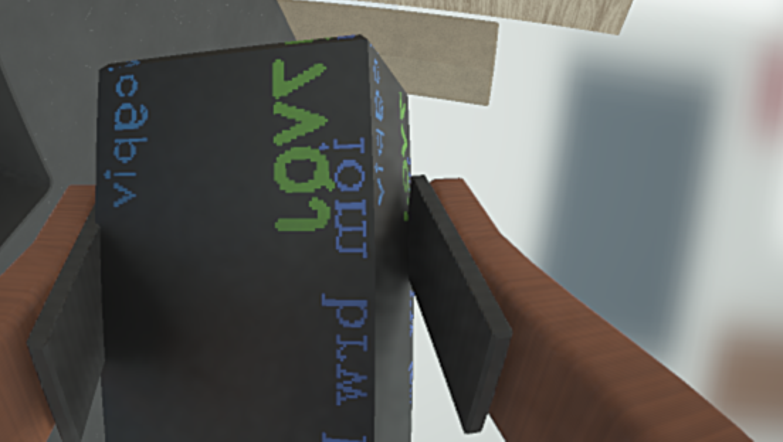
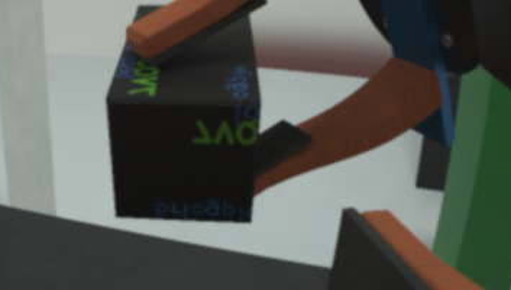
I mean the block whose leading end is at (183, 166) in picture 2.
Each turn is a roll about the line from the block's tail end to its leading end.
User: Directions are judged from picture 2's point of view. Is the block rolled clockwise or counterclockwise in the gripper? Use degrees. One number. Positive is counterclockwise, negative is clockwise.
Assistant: -20.9
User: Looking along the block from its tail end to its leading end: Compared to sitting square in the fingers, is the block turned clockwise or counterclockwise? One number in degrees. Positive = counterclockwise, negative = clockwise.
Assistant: 20.9
